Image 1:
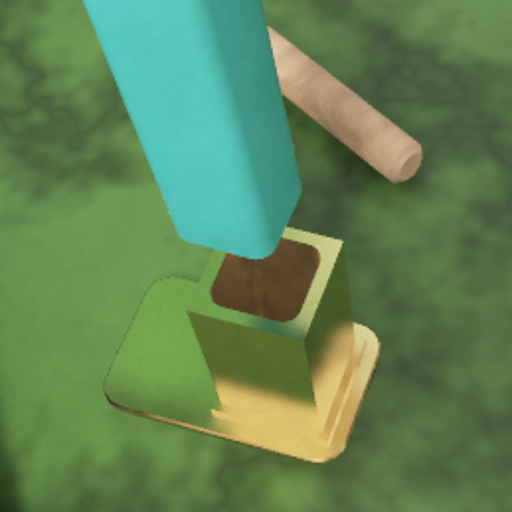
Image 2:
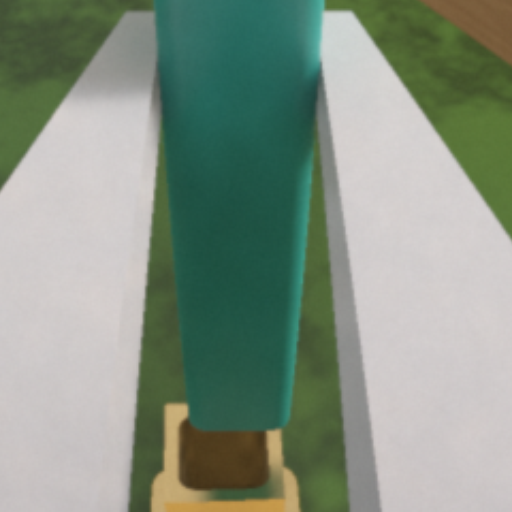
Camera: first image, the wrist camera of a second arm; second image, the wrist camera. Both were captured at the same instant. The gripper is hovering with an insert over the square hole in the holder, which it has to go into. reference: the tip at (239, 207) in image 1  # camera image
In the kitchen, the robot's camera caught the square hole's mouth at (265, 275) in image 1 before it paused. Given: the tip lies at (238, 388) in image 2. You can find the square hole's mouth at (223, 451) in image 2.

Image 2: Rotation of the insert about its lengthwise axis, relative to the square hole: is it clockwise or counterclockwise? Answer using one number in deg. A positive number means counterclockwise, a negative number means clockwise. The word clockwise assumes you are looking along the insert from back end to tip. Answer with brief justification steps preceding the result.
Across its tip, its midline runs from (189, 388) to (288, 388)
Matched to the square hole, that would run from (189, 389) to (288, 387)
So it's rolled about 2° clockwise
Final answer: -2
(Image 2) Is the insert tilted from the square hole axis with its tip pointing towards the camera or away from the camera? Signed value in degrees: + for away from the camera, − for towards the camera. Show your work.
If it were straight, the insert would be seen about 31° from end-on
It's seen about 29° from end-on
Its back end leans 31 - 29 = 2° towards the camera, so its tip points away from the camera
Final answer: 2
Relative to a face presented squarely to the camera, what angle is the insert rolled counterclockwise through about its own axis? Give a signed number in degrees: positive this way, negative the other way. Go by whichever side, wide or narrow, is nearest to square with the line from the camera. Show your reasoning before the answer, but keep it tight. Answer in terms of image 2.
Across its tip, its midline runs from (189, 388) to (288, 388)
Square to the camera, that would run from (189, 388) to (288, 388)
So it's rolled about 0°
Final answer: 0
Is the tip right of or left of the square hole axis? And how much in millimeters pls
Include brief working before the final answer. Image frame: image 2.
Tip at (238, 388), square hole at (223, 451)
Gap along the axis ≈ 26.4 mm
Pushed straight in, it lands at (240, 449)
Its miss has a component of 17.8 px right
Scale that way ≈ 4.78 px/mm
Offset = 17.8 / 4.78 = 3.7 mm
Final answer: 3.7 mm right
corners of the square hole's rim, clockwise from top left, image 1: (238, 226), (325, 248), (294, 326), (204, 302)
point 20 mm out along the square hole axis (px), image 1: (250, 213)
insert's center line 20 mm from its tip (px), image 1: (215, 129)
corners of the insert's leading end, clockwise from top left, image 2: (190, 348), (286, 348), (290, 430), (187, 430)
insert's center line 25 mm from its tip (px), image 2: (238, 317)
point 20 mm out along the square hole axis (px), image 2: (220, 407)
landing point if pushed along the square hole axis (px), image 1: (260, 290)
